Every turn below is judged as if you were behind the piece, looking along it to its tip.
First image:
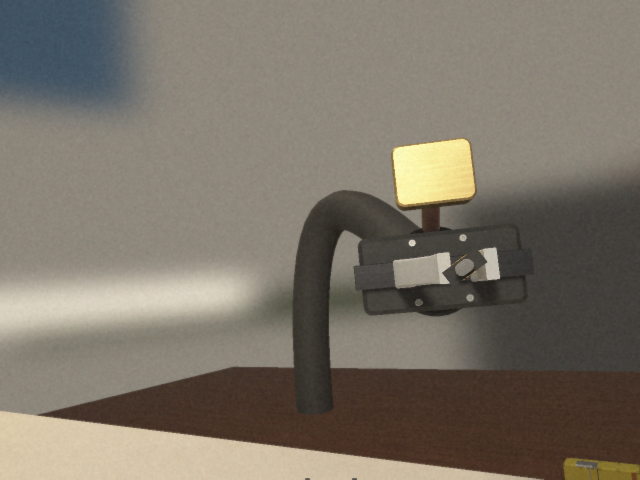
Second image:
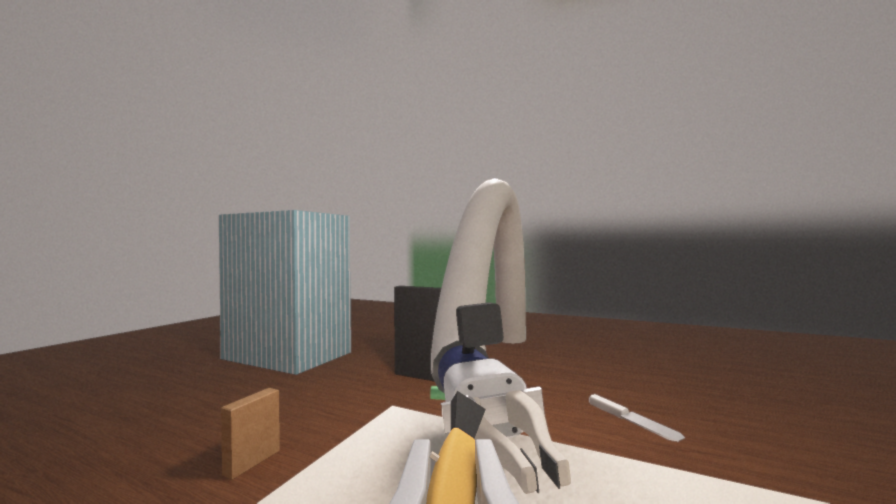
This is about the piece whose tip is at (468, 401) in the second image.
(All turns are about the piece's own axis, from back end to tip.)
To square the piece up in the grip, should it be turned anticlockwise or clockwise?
Anticlockwise
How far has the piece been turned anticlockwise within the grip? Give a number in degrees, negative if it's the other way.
-31
